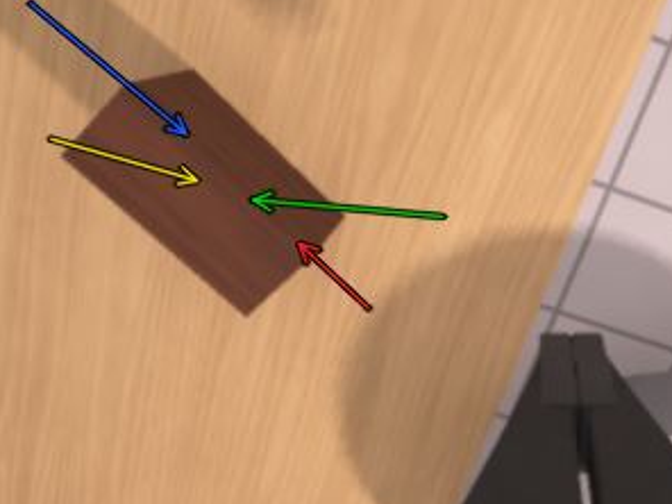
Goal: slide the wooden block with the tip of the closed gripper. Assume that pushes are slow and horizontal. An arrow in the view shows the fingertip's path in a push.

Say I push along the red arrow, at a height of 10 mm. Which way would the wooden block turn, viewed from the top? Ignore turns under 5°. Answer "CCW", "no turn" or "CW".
no turn
